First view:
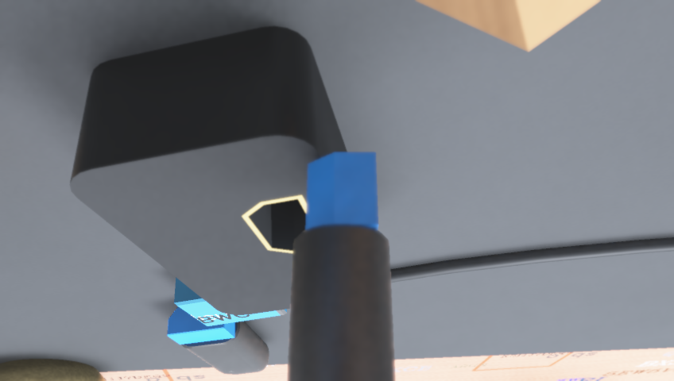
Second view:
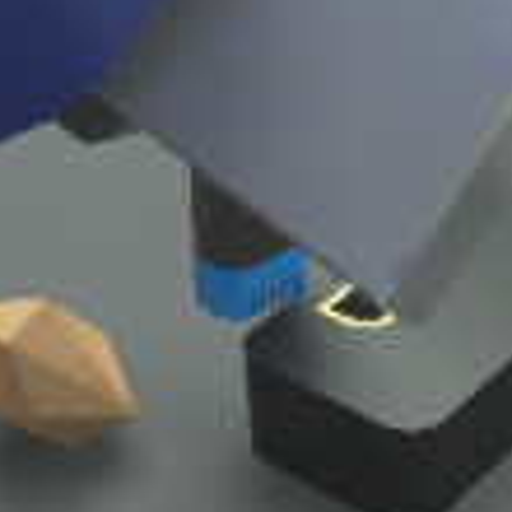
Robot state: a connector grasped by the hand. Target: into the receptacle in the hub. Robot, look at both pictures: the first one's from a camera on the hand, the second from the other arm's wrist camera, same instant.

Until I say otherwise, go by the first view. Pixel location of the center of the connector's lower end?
[341, 186]
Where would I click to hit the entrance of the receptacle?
[286, 228]
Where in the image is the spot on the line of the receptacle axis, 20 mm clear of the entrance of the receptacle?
[290, 365]
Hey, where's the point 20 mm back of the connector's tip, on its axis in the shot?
[341, 351]
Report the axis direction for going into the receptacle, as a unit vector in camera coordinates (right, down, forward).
[-0.08, -0.86, 0.51]
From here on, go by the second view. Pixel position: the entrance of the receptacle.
[383, 291]
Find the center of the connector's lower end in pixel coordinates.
[258, 294]
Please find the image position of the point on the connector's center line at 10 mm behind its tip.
[258, 233]
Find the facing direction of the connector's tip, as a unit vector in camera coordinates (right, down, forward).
[-0.02, 0.70, 0.71]
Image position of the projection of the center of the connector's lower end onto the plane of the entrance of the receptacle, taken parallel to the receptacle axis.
[259, 311]
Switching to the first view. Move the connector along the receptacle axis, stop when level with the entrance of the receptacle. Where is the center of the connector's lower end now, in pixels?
[339, 167]
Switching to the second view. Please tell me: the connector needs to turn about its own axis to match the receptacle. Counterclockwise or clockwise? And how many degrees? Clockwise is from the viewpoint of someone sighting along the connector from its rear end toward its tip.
Counterclockwise, 11°
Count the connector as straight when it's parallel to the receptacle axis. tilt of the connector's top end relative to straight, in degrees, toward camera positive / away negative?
+3°
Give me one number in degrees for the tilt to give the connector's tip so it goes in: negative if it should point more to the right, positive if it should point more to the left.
-4°
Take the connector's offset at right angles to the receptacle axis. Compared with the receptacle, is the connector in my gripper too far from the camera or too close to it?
It's too close to the camera.
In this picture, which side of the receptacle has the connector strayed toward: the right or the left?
It has strayed toward the left.
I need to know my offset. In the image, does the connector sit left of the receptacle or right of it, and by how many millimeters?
Left of it, 17.2 mm
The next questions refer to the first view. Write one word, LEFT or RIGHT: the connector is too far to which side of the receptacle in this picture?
RIGHT
